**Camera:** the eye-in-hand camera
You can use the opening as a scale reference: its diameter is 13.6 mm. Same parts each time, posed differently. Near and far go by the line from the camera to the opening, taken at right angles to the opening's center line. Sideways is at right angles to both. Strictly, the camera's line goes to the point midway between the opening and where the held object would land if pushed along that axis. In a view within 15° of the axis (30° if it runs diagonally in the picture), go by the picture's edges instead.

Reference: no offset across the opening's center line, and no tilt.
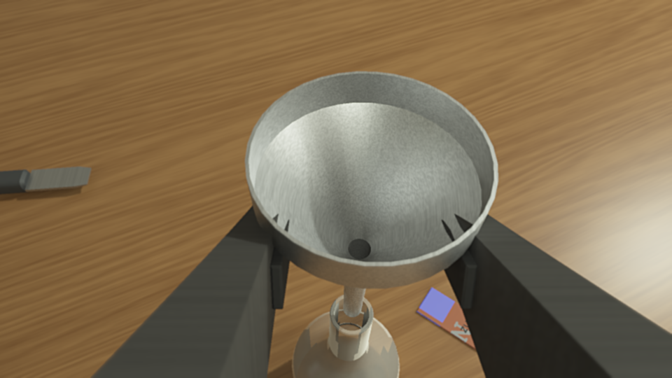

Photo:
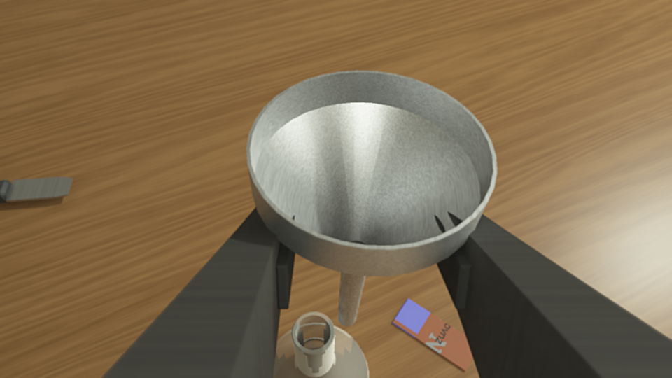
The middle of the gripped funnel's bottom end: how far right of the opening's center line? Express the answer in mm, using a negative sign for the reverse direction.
12.6
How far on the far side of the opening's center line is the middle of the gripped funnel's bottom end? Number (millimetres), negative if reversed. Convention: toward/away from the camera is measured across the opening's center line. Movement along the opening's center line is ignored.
1.5
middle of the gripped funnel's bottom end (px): [347, 317]
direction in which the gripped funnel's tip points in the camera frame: [-0.04, 0.64, 0.76]
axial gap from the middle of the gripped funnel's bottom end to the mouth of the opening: 12.0 mm

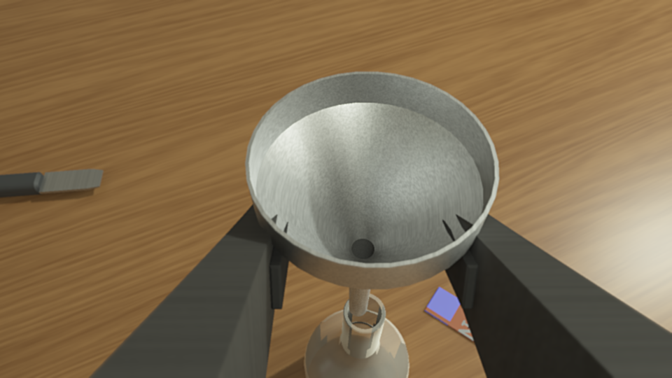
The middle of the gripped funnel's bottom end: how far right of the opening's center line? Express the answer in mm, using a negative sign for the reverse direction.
-2.8
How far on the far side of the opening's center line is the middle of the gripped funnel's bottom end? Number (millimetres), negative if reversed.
-2.6
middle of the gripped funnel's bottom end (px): [357, 307]
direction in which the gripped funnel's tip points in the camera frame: [0.01, 0.59, 0.81]
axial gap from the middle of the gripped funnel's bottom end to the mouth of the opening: 9.9 mm

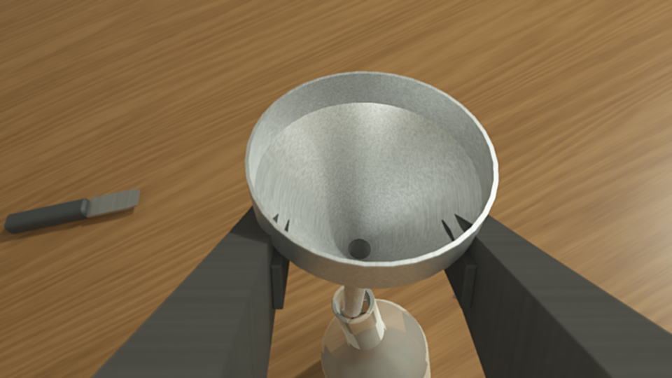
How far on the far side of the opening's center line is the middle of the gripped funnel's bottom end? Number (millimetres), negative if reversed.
-3.4
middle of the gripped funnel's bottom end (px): [352, 308]
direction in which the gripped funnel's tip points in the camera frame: [-0.01, 0.59, 0.81]
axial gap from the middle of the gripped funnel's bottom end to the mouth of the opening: 2.6 mm
